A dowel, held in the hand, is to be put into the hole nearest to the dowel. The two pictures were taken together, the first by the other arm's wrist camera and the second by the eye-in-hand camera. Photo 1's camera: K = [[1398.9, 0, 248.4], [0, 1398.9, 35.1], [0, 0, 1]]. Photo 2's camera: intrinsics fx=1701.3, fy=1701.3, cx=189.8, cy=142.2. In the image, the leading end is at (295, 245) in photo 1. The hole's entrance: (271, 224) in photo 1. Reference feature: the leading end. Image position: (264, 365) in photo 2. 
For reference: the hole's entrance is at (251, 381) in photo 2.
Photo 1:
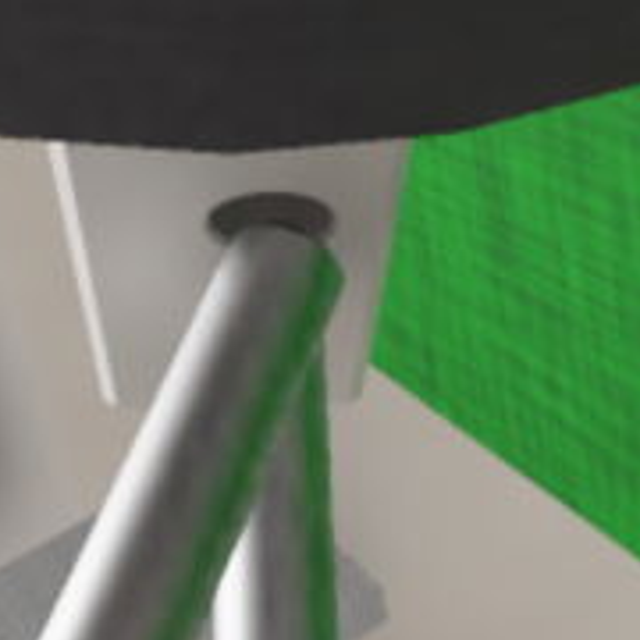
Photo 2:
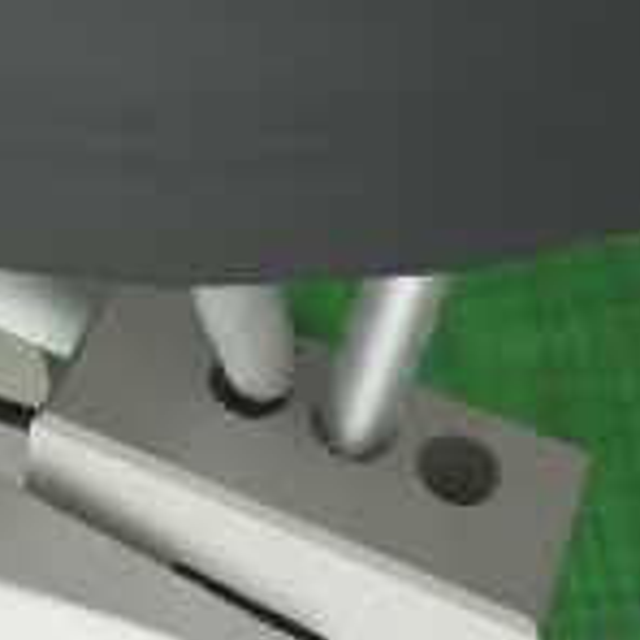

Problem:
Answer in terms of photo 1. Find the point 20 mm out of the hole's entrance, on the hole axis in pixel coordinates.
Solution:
(279, 532)
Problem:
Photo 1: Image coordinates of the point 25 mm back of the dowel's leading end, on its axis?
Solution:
(136, 605)
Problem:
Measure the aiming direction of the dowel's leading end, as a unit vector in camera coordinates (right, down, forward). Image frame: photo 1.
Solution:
[0.38, -0.71, 0.59]
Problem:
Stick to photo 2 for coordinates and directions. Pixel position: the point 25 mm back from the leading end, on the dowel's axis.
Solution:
(242, 299)
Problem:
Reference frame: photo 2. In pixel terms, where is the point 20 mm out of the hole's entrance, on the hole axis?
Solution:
(280, 267)
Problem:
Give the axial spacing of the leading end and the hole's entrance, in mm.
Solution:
1 mm
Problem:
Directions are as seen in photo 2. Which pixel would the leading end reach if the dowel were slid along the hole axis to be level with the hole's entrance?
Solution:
(262, 371)
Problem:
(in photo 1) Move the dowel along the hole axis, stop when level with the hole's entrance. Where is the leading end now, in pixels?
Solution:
(295, 228)
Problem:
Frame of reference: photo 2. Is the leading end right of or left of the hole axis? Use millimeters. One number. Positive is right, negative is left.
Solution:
1
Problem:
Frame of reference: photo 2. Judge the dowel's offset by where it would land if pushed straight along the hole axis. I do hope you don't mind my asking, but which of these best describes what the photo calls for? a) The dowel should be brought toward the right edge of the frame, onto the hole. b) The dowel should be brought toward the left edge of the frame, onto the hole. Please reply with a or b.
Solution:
b
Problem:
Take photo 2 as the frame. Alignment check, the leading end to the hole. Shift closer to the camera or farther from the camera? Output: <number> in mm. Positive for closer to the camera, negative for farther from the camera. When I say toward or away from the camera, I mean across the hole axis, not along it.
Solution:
2
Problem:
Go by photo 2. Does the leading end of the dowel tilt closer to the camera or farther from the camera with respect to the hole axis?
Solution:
Farther
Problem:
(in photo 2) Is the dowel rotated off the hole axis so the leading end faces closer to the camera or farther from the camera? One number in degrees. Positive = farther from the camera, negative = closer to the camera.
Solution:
22
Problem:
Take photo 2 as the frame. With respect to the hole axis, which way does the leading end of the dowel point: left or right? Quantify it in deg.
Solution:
Right, 8 degrees
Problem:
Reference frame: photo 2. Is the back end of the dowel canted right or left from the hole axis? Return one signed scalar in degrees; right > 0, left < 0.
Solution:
-8
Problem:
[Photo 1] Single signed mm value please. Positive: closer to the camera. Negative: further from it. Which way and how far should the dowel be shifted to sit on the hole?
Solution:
1
